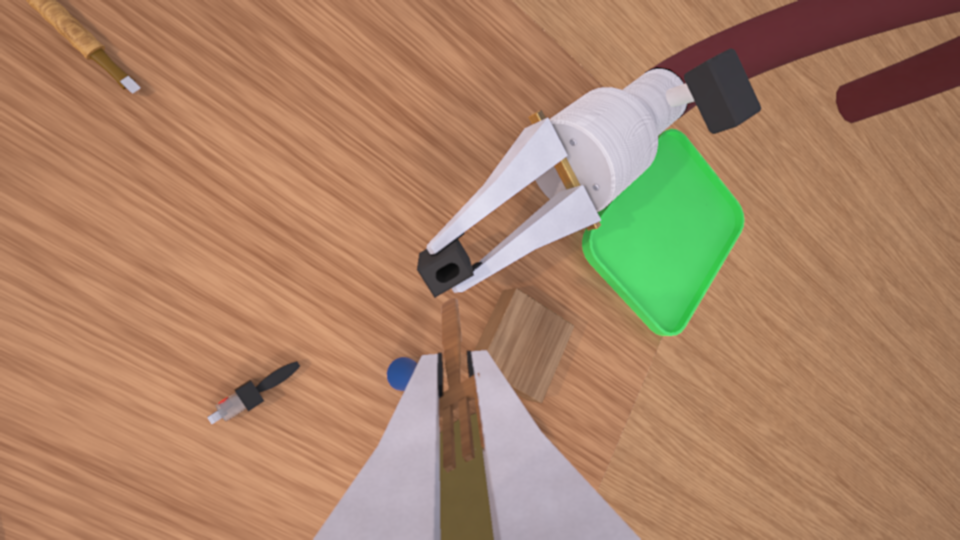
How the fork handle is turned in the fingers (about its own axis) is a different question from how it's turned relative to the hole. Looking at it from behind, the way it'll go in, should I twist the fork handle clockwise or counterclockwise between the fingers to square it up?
clockwise
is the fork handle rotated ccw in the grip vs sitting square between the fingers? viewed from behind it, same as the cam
yes
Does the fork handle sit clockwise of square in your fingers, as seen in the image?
No
